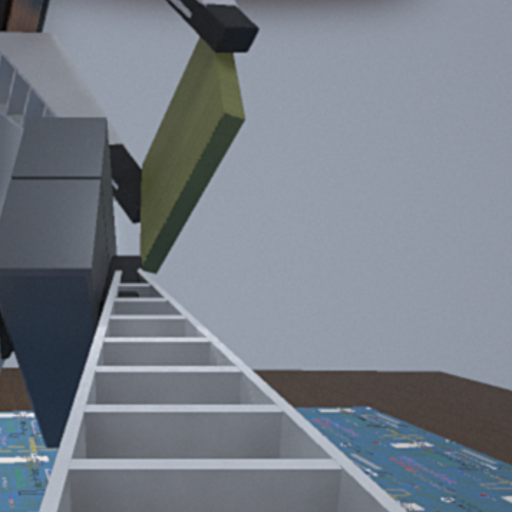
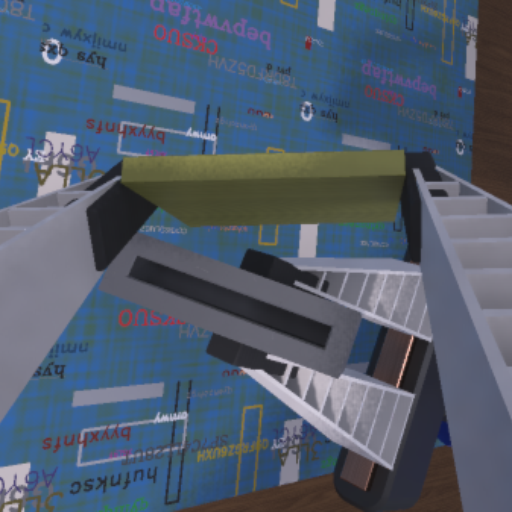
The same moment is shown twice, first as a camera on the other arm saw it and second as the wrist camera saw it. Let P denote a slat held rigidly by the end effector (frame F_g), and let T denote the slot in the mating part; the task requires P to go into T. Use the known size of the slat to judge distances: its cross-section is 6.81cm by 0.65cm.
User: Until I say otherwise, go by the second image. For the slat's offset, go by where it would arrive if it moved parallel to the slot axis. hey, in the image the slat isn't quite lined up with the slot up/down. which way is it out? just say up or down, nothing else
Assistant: up
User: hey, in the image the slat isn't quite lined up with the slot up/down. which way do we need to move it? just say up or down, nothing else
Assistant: down
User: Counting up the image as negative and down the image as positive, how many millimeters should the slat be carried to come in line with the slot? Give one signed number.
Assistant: +27.9 mm
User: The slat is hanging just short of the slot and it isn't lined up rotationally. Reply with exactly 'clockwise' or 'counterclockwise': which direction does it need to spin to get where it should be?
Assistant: clockwise
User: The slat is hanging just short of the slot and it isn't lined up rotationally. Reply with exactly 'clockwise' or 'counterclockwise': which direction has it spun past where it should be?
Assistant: counterclockwise
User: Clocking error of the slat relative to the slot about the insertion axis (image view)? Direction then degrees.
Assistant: CCW 21 deg
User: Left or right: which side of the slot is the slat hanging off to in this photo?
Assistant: right
